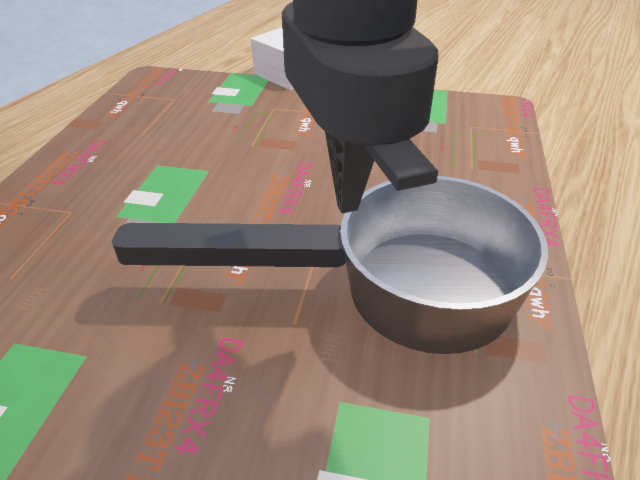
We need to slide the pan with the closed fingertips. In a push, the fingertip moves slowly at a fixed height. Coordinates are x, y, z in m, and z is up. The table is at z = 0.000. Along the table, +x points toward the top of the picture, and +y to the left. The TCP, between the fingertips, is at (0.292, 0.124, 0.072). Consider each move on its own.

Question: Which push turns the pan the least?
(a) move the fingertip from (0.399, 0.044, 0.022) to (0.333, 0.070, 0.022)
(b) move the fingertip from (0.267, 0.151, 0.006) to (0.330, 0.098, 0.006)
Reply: (a)
